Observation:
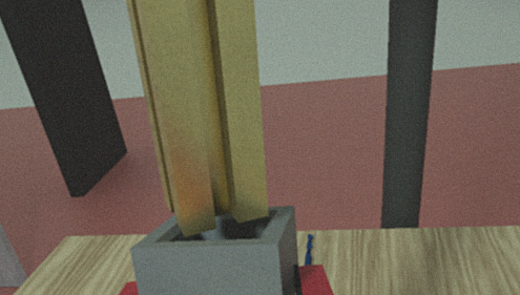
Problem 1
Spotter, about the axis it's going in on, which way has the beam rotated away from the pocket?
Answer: Counterclockwise

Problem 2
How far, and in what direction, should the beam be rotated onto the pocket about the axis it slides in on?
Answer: 31.0 degrees clockwise

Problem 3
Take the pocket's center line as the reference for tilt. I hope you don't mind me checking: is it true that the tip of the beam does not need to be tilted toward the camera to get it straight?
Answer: No

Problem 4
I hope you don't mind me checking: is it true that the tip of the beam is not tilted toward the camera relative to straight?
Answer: Yes

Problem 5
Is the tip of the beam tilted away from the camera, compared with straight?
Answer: Yes

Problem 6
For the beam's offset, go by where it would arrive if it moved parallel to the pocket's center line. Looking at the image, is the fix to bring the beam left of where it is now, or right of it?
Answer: The fix is to bring it right.

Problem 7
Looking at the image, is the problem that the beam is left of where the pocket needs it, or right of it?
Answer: It's left of it.

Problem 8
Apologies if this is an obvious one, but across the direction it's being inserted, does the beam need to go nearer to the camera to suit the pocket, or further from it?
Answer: nearer

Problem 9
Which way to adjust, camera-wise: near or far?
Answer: Near.
